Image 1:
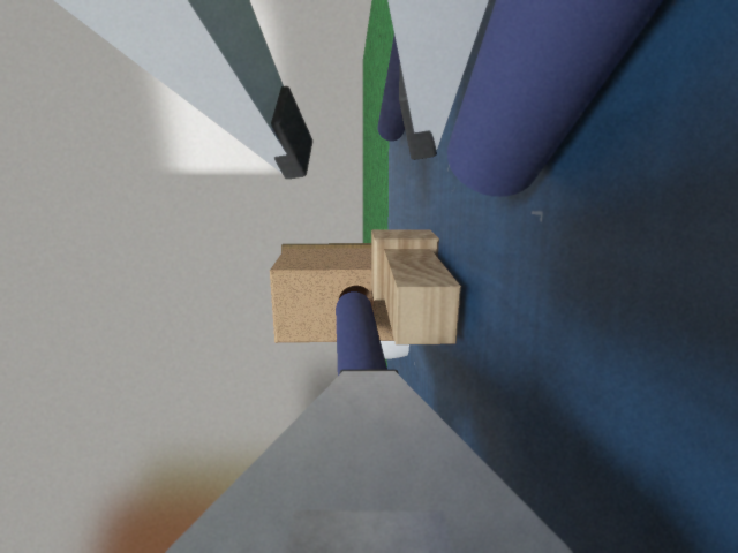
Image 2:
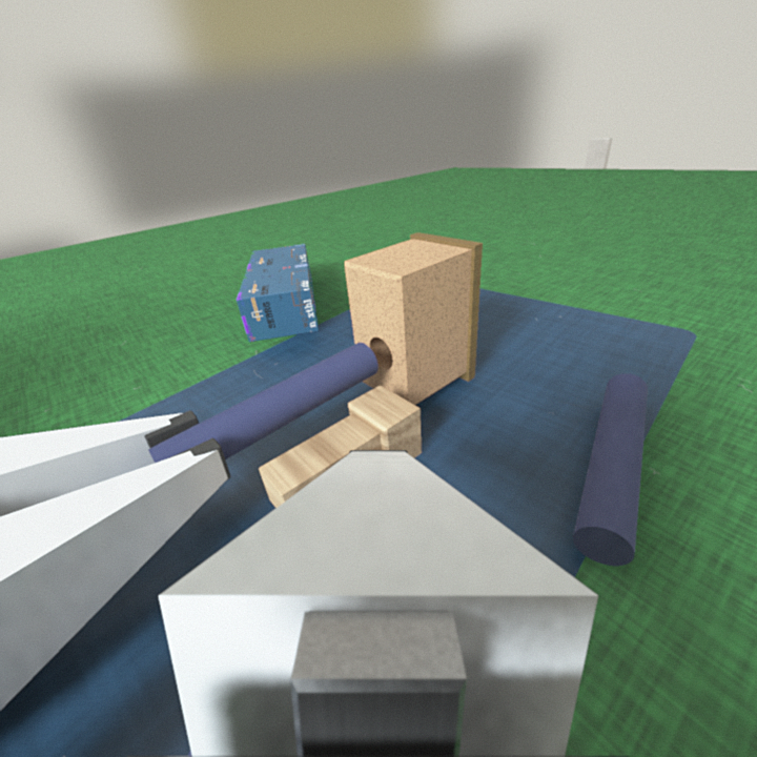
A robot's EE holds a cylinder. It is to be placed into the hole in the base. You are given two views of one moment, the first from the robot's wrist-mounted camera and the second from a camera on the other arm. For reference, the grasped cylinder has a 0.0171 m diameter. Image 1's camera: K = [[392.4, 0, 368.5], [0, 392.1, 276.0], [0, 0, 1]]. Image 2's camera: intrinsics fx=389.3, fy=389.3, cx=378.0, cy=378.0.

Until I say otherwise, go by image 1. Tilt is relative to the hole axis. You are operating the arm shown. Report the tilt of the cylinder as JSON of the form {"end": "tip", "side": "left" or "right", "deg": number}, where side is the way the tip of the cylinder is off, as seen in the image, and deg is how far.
{"end": "tip", "side": "left", "deg": 3}
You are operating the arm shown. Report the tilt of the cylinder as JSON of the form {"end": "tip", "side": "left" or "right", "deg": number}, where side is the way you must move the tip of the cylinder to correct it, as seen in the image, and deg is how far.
{"end": "tip", "side": "right", "deg": 3}
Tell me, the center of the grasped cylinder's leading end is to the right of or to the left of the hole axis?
Left
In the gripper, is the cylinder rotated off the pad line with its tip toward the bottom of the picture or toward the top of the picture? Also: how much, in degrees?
1 degree up
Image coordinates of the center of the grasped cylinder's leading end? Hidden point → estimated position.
(353, 308)
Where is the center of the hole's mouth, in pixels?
(356, 301)
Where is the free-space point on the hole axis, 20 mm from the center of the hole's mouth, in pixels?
(356, 317)
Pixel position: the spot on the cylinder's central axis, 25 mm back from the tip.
(357, 332)
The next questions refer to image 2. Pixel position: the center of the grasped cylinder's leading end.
(366, 358)
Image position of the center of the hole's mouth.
(380, 353)
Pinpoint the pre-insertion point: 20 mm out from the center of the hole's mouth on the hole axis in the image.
(348, 369)
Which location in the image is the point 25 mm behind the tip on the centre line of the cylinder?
(323, 381)
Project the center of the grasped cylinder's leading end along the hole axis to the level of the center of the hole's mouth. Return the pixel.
(380, 351)
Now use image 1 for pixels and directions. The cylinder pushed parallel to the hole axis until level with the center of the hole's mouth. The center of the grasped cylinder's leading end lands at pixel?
(353, 302)
